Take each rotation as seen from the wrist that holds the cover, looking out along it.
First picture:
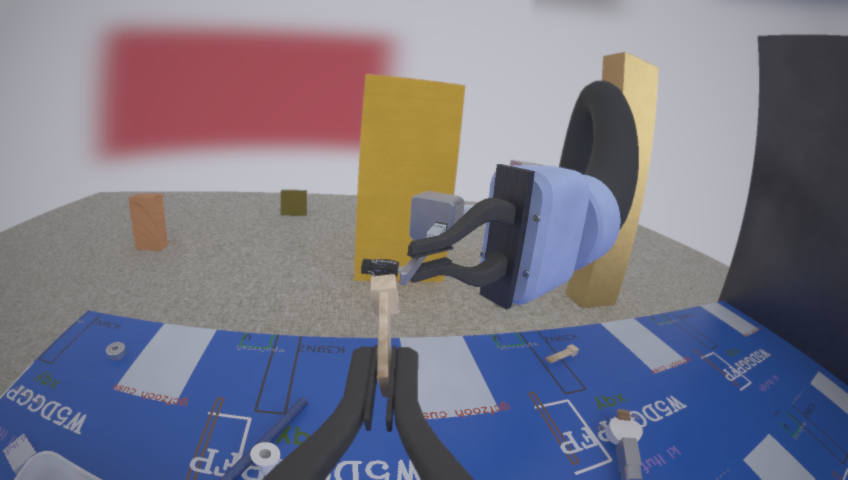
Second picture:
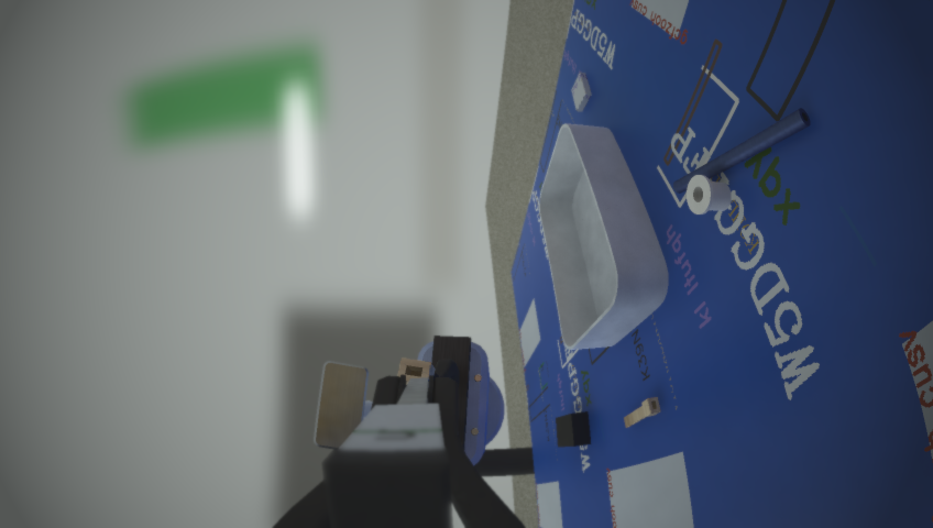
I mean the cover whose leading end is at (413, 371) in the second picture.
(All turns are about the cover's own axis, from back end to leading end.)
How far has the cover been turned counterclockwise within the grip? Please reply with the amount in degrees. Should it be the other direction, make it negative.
5

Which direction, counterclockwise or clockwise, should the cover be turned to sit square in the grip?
Clockwise
